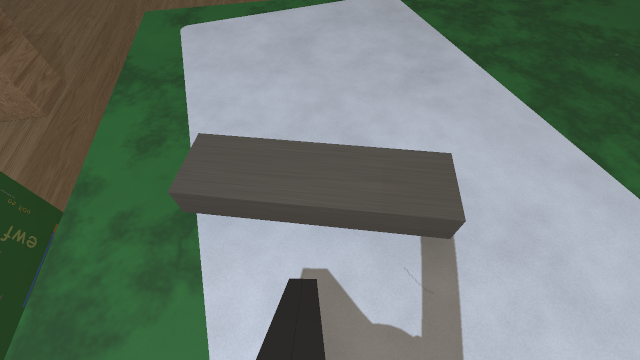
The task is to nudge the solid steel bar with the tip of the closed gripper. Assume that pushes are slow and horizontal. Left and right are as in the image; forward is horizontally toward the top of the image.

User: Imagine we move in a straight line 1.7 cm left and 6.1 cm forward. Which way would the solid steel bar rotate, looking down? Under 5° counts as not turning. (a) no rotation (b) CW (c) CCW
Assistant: b

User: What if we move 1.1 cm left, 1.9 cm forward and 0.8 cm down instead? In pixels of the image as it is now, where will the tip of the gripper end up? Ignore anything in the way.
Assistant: (283, 255)

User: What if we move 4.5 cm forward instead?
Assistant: (306, 204)

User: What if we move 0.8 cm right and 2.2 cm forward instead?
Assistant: (320, 244)

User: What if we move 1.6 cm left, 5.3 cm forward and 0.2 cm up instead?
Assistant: (279, 191)
